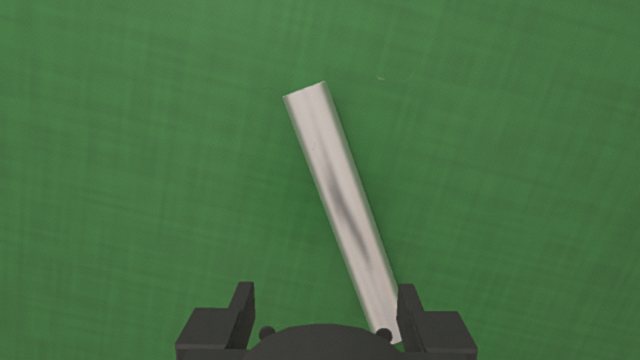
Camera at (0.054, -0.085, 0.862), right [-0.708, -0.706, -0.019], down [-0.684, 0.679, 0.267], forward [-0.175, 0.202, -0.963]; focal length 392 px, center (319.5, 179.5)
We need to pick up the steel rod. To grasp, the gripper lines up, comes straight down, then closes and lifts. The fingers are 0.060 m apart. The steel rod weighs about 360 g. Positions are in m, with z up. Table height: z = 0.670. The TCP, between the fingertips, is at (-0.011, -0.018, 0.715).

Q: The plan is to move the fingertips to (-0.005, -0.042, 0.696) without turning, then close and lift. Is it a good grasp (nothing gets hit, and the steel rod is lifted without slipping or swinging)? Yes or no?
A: No

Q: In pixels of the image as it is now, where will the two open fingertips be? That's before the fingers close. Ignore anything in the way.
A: (287, 235) and (419, 237)

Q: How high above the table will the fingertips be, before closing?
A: 0.026 m
